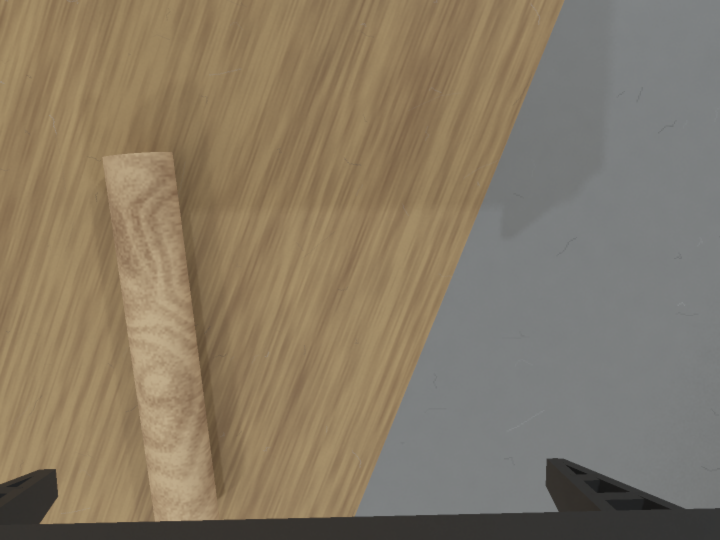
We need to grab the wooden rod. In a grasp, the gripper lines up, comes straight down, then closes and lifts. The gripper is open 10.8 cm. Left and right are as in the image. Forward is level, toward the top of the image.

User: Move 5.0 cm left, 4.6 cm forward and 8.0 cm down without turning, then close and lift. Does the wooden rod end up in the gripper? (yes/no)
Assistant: yes

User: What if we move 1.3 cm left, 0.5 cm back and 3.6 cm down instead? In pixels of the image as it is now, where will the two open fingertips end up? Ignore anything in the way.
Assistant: (67, 438) and (457, 430)

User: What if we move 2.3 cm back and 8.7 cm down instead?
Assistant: (170, 427) and (467, 421)

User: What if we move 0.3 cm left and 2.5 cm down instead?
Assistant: (90, 435) and (505, 427)

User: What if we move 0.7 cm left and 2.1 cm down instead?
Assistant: (68, 442) and (494, 434)

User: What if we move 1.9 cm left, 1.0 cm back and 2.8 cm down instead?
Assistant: (34, 467) and (440, 458)

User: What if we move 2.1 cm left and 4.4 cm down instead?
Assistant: (50, 410) and (425, 402)
